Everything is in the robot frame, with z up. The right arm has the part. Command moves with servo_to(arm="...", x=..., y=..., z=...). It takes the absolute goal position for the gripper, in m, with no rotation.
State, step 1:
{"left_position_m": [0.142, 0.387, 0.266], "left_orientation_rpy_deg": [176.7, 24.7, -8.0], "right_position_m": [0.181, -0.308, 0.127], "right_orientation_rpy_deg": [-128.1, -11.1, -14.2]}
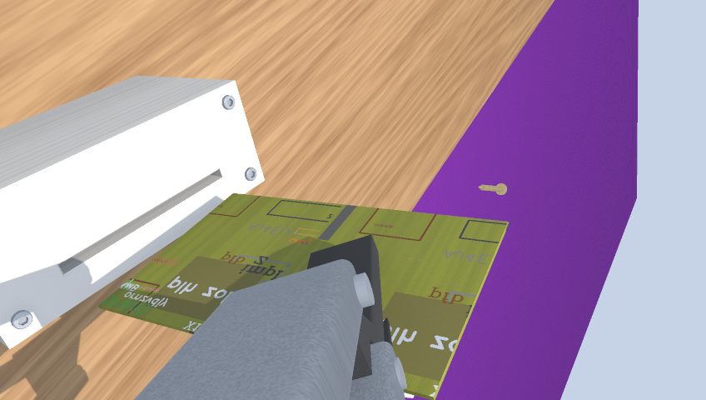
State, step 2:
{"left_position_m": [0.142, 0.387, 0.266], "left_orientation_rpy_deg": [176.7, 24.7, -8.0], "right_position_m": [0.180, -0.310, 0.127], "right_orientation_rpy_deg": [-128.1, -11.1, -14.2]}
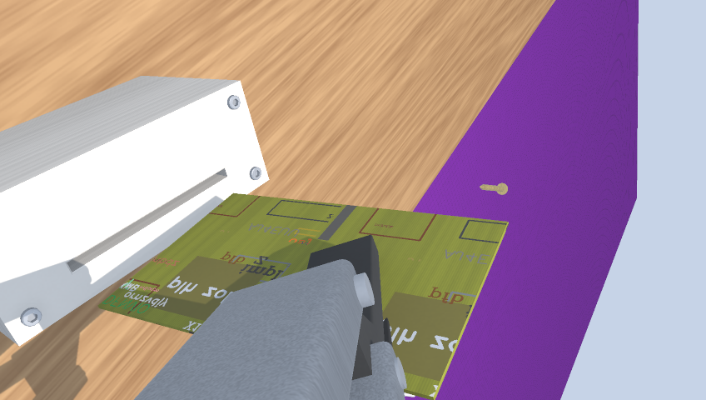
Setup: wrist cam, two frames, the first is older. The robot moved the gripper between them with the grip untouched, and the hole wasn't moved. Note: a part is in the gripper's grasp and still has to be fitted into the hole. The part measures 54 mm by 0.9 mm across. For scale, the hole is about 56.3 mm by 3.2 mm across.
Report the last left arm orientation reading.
[176.7, 24.7, -8.0]
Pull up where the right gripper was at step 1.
[0.181, -0.308, 0.127]
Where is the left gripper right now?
[0.142, 0.387, 0.266]
